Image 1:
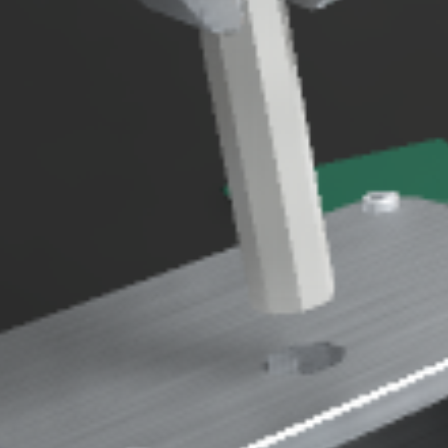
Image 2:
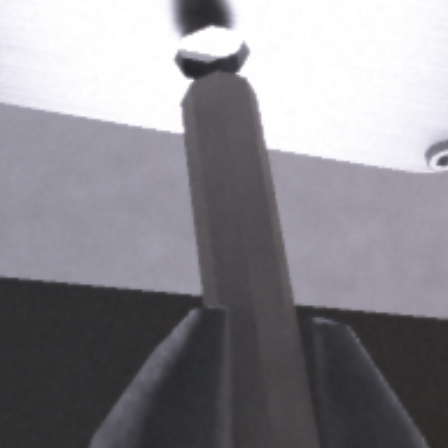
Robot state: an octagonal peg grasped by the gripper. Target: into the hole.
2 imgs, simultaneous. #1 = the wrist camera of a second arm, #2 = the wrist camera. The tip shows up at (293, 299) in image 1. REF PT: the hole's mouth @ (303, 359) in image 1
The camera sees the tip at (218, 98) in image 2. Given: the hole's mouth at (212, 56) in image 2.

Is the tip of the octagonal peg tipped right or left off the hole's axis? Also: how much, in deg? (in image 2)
0°
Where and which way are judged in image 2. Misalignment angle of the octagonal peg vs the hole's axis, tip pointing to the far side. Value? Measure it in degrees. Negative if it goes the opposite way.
0
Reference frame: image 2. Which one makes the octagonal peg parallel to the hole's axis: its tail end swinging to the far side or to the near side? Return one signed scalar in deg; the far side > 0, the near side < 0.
0
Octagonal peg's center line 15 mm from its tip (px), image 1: (270, 169)
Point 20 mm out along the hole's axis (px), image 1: (273, 188)
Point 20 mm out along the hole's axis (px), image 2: (229, 180)
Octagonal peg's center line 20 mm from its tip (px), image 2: (237, 230)
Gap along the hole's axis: 7 mm
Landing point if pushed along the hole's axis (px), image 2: (212, 56)
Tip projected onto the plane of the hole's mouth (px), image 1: (303, 358)
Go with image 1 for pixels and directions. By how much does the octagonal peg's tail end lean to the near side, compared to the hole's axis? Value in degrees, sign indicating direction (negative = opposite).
0
